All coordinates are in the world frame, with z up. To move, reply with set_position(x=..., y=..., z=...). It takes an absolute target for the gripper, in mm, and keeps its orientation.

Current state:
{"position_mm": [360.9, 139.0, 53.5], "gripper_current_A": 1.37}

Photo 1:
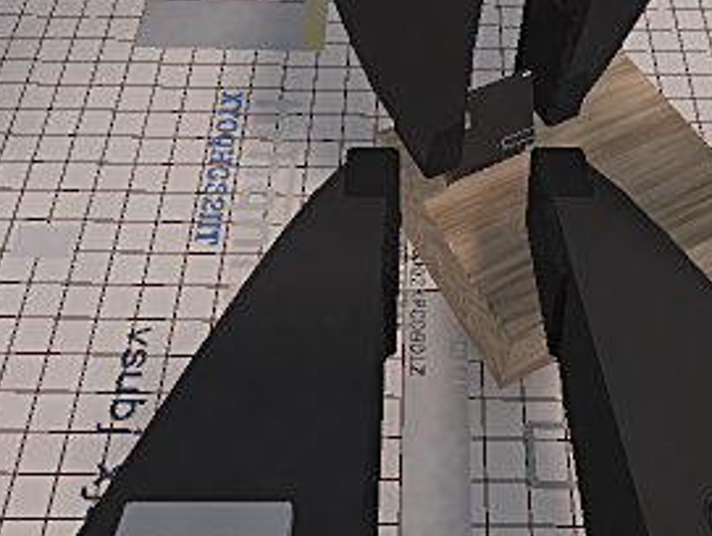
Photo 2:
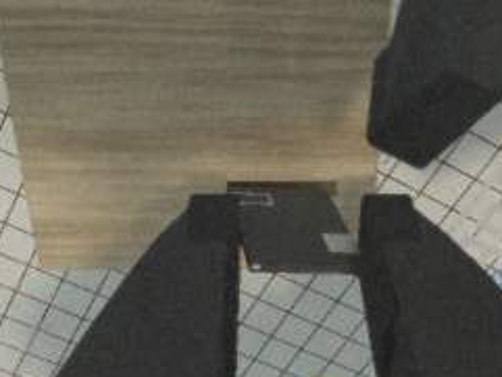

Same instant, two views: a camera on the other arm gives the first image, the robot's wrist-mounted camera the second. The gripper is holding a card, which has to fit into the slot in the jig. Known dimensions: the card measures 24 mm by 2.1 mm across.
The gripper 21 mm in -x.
set_position(x=339.9, y=139.0, z=53.5)
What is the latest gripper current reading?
1.37 A
